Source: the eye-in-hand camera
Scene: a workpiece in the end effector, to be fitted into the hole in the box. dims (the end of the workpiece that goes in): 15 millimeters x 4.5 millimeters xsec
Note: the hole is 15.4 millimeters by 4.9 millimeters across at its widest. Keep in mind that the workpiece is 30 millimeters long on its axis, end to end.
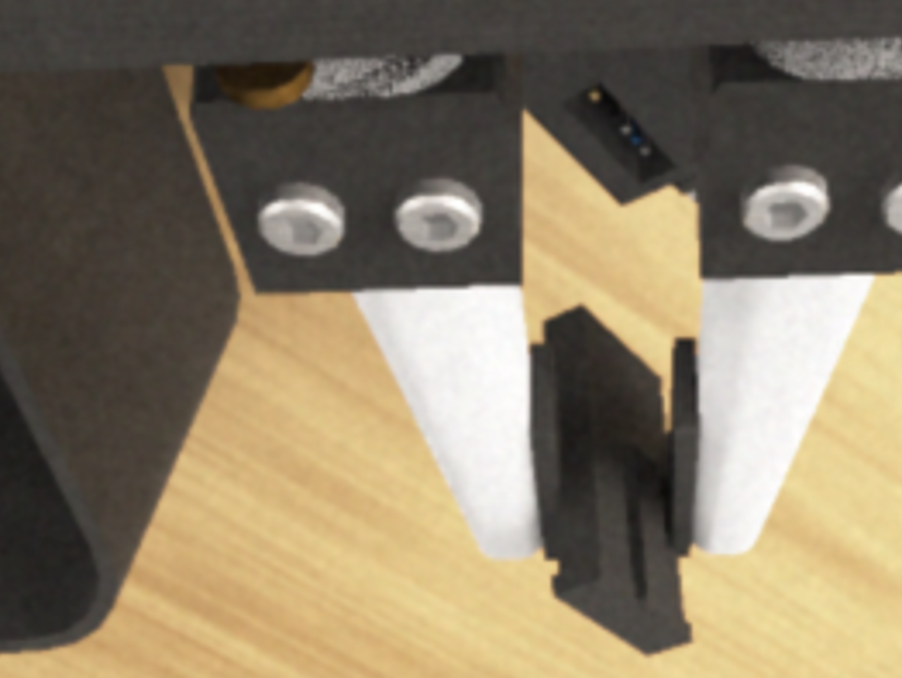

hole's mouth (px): (621, 135)
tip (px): (603, 347)
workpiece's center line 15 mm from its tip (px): (614, 480)
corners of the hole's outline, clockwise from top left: (560, 102), (600, 82), (678, 167), (639, 184)
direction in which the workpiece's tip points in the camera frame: [-0.05, -0.92, 0.38]
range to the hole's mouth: 17.6 cm
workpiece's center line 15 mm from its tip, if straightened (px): (606, 484)
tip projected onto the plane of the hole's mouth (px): (599, 123)
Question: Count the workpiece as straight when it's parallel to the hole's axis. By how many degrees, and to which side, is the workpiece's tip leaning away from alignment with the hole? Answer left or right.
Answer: 2.9 degrees, left
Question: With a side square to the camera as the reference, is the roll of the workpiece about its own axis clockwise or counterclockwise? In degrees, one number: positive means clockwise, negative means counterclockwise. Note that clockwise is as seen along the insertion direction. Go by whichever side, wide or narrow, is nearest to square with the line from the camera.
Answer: -28.9
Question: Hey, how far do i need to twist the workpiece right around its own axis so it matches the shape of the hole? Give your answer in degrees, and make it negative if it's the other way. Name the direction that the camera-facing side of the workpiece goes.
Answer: -1.2
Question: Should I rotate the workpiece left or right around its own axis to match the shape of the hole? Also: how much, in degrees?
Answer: left, 1.2°
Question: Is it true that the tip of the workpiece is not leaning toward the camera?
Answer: Yes
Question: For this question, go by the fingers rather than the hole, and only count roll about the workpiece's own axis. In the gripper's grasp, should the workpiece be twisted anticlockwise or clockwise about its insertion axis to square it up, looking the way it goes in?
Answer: Clockwise
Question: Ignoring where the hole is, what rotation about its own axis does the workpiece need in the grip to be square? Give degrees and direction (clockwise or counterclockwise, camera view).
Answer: 30.6° clockwise
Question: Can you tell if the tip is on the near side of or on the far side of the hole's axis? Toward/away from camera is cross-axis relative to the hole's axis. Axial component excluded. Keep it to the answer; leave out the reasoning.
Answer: near side
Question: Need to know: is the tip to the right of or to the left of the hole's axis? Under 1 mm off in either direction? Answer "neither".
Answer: left
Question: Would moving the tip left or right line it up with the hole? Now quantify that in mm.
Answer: right, 2.2 mm
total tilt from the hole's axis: 3.6°
